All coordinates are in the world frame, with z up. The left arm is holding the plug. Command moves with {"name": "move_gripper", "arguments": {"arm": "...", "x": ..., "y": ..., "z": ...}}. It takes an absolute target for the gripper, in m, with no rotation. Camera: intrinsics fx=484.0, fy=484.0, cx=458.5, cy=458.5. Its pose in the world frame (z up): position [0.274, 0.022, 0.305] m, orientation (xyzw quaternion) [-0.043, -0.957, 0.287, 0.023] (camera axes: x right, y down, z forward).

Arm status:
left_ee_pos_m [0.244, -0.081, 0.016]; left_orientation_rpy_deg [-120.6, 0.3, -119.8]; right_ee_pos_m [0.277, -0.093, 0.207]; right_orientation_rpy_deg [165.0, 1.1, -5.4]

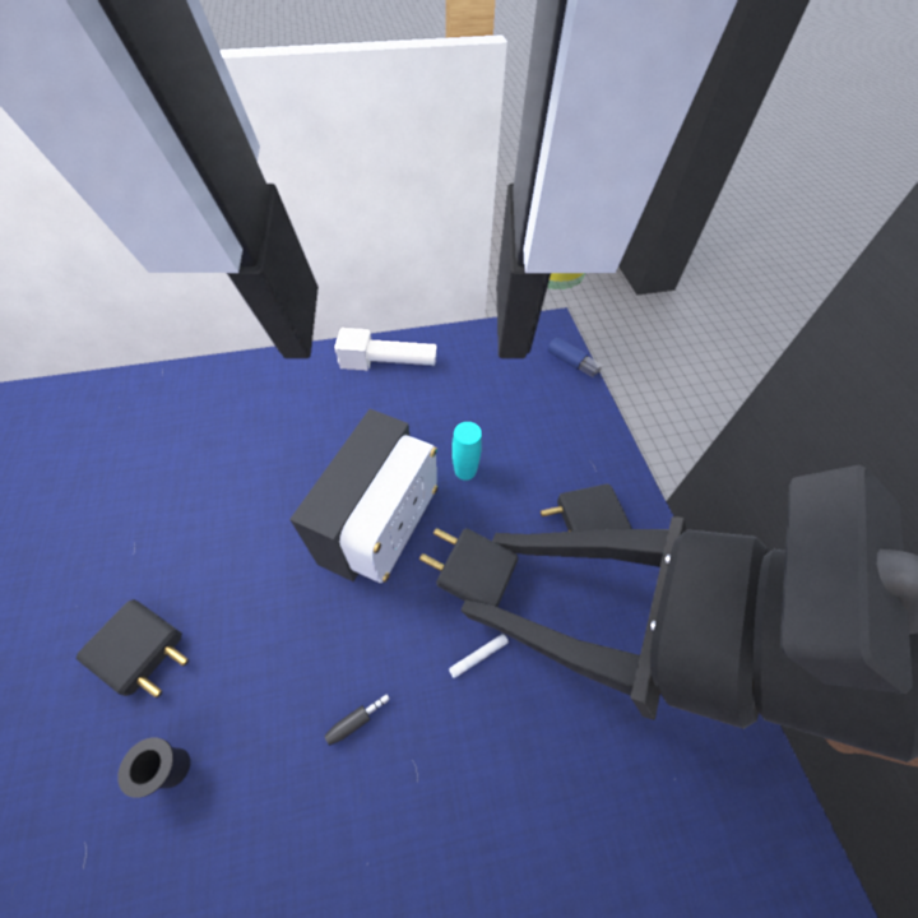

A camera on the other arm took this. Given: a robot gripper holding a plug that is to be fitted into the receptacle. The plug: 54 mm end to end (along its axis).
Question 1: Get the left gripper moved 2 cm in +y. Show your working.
Now at [0.244, -0.081, 0.016]
Move by [0.000, 0.020, 0.000]
x: 0.244 + 0.000 = 0.244
y: -0.081 + 0.020 = -0.061
z: 0.016 + 0.000 = 0.016
Answer: {"name": "move_gripper", "arguments": {"arm": "left", "x": 0.244, "y": -0.061, "z": 0.016}}
